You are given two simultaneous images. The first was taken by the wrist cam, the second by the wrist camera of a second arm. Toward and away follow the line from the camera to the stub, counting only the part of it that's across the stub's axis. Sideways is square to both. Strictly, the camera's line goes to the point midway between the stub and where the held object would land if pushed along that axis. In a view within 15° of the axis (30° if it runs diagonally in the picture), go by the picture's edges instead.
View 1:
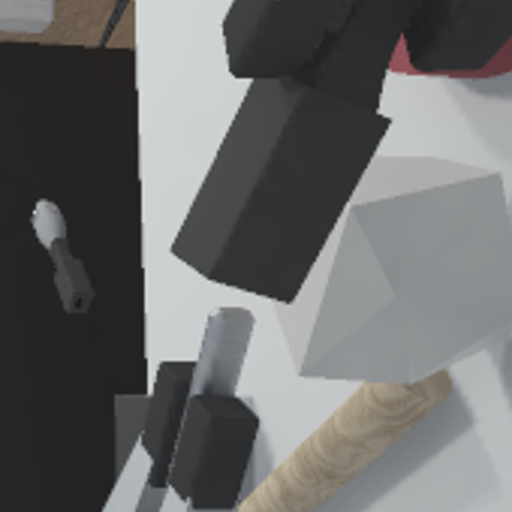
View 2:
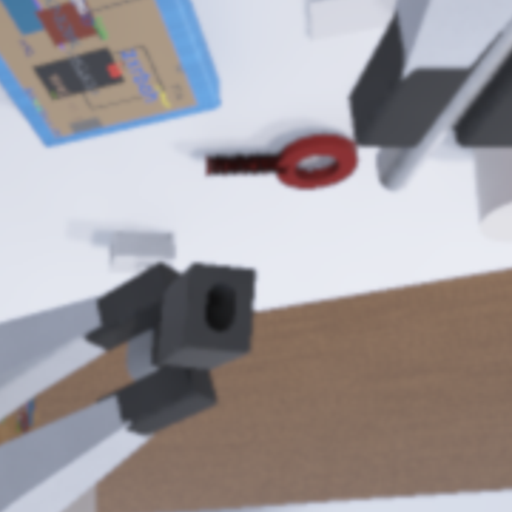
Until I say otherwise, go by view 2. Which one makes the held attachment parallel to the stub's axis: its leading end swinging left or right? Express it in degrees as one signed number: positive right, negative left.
-8
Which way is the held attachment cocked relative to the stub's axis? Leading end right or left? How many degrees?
right, 8 degrees
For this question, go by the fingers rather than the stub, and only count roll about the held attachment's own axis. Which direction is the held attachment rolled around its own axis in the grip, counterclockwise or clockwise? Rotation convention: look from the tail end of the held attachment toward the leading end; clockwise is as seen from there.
counterclockwise
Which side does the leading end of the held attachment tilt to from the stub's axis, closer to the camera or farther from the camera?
closer
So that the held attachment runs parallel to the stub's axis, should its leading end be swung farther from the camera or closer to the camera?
farther
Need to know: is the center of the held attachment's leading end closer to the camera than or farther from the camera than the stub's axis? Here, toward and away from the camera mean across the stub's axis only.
closer
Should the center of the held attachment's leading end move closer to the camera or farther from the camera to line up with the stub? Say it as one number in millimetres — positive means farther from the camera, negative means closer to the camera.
25.6
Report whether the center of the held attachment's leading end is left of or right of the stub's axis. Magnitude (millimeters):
left, 10.2 mm
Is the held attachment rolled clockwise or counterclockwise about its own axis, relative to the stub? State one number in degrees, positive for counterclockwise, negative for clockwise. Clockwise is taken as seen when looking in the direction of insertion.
6
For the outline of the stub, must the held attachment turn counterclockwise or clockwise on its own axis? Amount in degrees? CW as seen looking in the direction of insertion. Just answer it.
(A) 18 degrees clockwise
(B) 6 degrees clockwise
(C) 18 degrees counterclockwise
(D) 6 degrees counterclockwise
B
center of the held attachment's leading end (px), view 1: (229, 277)
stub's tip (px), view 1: (234, 309)
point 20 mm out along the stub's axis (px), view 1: (266, 188)
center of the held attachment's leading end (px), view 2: (220, 307)
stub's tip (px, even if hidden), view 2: (388, 173)
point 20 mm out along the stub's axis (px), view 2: (341, 238)
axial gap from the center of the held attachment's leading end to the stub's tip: 13.1 mm
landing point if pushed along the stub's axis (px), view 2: (240, 270)
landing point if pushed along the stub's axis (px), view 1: (205, 368)
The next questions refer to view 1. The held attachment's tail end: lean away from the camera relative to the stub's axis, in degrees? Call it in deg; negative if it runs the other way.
7
